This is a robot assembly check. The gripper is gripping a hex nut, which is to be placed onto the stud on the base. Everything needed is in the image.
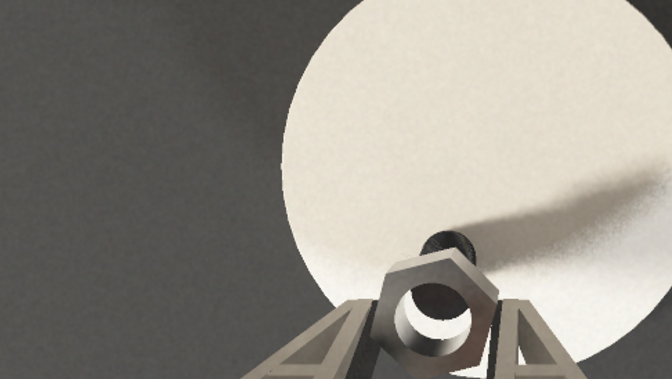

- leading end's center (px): (440, 304)
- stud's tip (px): (442, 291)
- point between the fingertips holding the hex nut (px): (439, 316)
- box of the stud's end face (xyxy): [411, 260, 474, 321]
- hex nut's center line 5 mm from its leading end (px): (435, 315)
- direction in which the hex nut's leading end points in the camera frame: [0.00, -0.17, 0.99]
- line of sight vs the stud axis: 16.8 degrees
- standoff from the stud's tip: 1.6 mm
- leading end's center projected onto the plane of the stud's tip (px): (440, 300)
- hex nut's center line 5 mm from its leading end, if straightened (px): (437, 318)

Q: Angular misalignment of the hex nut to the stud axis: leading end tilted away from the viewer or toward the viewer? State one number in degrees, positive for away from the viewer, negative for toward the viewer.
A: 2.4

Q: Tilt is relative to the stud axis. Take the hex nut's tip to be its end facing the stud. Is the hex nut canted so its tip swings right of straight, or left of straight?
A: Right

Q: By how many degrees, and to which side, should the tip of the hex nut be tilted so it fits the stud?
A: 4.2° to the left

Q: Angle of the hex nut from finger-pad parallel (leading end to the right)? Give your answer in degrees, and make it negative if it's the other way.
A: 0.0

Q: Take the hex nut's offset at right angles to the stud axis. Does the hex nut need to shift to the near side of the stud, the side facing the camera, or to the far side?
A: near
